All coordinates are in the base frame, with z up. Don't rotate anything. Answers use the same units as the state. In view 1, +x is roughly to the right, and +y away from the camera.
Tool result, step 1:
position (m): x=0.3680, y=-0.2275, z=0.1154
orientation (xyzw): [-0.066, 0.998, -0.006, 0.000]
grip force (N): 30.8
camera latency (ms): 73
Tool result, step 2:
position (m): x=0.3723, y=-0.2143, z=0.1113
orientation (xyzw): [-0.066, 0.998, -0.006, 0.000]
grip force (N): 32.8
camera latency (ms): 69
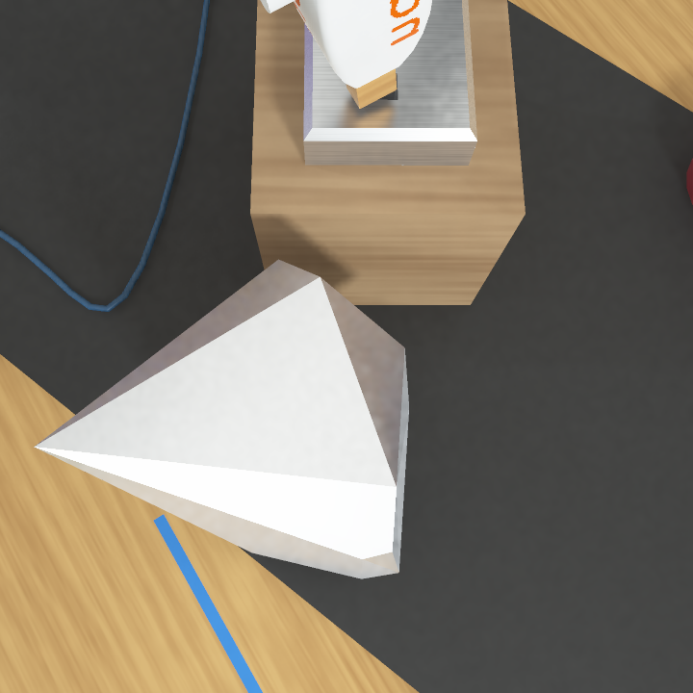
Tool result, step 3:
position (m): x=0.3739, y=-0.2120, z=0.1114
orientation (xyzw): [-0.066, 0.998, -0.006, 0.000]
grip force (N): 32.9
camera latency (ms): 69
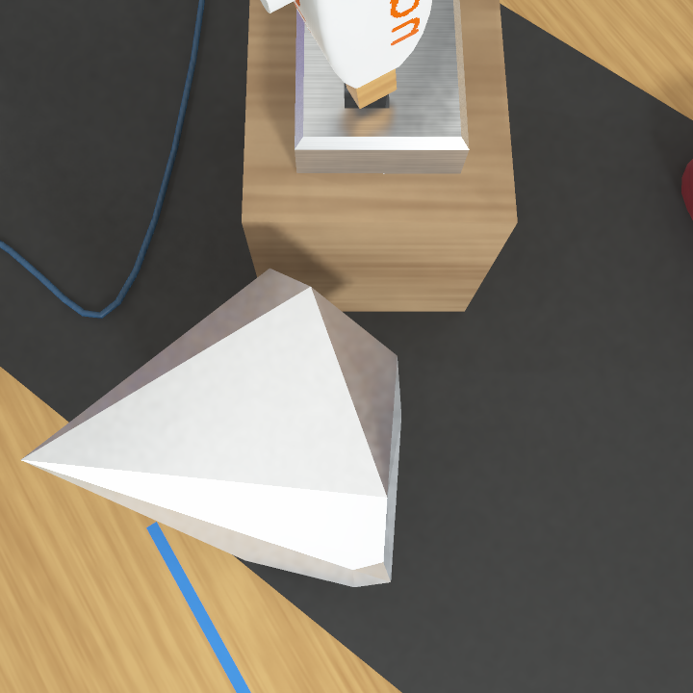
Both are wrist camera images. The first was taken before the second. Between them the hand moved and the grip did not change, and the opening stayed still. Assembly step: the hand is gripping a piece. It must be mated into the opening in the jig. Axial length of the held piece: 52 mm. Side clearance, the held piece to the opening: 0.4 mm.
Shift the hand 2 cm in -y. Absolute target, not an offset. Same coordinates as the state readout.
x=0.3739, y=-0.2320, z=0.1114

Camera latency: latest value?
69 ms
